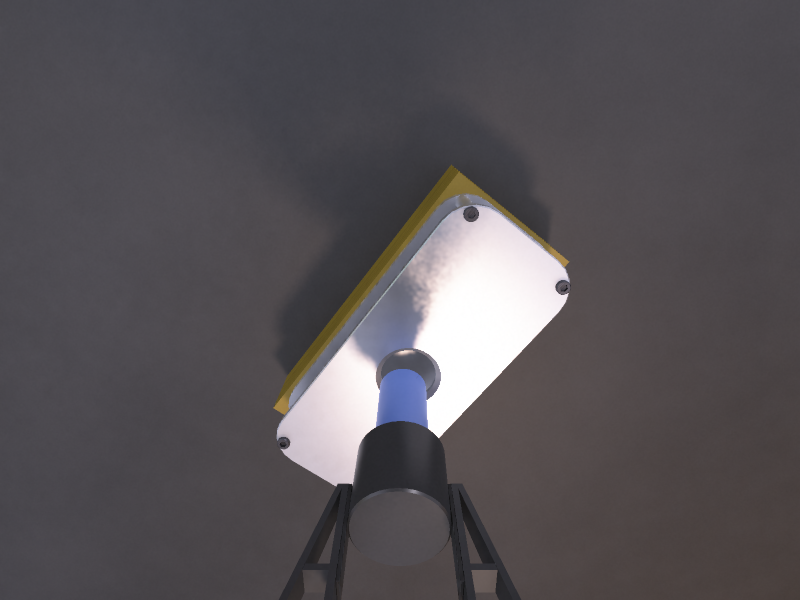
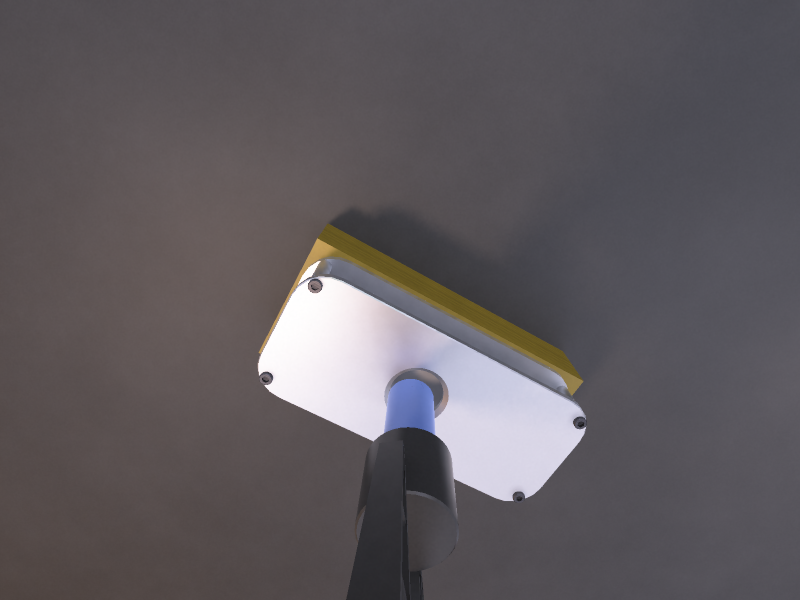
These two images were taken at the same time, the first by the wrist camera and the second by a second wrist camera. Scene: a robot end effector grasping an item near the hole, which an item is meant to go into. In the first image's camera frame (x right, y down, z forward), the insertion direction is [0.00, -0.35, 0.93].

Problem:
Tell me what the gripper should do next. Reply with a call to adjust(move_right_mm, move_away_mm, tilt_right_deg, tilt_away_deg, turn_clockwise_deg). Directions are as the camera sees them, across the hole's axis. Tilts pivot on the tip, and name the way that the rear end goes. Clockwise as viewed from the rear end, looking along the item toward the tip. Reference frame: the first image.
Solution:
adjust(1.9, -1.8, 1, -2, 0)
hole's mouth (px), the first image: (408, 377)
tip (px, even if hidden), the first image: (403, 385)
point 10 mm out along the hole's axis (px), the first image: (408, 392)
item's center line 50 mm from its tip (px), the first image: (400, 497)
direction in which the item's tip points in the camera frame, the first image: [0.02, -0.39, 0.92]
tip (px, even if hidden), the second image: (410, 396)
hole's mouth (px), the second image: (416, 396)
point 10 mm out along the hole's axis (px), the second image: (417, 412)
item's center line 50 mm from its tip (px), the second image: (407, 502)
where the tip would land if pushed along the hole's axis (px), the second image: (410, 392)
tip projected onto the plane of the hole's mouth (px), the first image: (402, 382)
